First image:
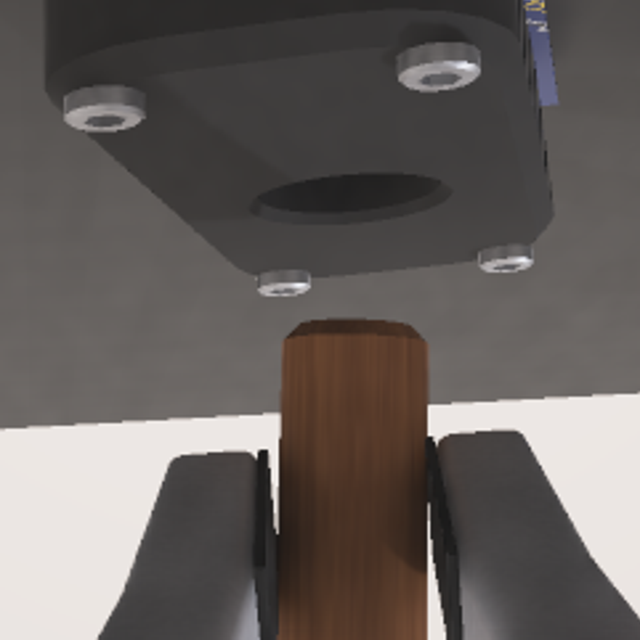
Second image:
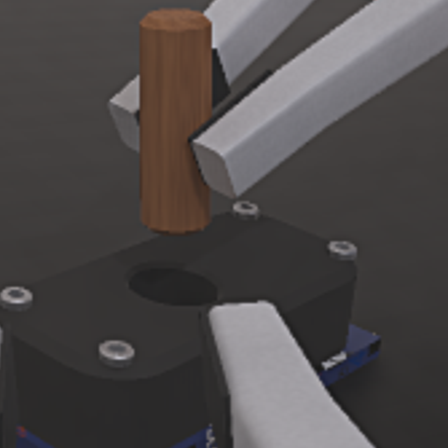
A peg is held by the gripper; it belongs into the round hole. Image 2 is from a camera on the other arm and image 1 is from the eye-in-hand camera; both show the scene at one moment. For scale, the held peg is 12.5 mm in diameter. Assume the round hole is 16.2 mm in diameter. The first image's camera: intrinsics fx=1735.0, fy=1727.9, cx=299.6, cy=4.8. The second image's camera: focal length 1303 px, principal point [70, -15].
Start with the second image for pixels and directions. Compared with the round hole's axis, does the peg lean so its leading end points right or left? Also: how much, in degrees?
Right, 6.1°
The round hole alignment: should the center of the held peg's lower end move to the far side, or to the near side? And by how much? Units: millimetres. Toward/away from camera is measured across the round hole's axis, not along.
0 mm
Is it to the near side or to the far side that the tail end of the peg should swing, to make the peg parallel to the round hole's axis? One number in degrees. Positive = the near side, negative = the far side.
2.0
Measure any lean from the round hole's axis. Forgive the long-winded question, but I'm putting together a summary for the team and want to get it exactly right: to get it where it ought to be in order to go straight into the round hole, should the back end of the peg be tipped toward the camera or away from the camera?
Toward
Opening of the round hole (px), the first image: [350, 200]
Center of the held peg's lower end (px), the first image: [355, 325]
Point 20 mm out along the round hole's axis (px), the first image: [370, 432]
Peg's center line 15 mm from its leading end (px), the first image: [352, 506]
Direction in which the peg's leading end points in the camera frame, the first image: [0.02, -0.95, 0.30]
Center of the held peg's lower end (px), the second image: [175, 226]
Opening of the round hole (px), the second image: [174, 282]
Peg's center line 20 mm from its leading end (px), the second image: [175, 117]
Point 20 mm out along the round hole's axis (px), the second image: [186, 178]
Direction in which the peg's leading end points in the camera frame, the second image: [0.02, 0.98, 0.18]
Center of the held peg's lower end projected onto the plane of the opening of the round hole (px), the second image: [169, 282]
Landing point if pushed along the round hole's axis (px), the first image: [345, 203]
